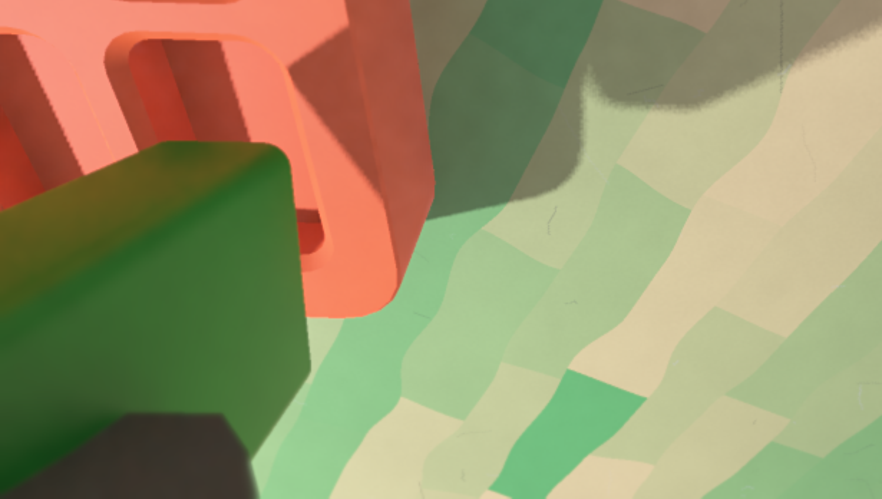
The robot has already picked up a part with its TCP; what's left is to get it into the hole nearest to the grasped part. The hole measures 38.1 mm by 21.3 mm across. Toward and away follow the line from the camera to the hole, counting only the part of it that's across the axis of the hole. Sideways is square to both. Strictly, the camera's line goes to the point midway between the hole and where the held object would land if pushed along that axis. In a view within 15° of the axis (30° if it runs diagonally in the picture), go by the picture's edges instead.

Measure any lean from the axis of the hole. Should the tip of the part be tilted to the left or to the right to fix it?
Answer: The tip should be tilted to the left.

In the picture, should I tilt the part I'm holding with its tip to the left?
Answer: Yes

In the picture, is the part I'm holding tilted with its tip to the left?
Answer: No

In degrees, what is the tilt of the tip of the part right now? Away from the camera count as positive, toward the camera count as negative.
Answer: +16°

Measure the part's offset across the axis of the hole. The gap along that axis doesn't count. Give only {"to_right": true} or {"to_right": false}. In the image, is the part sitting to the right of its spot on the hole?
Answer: {"to_right": true}
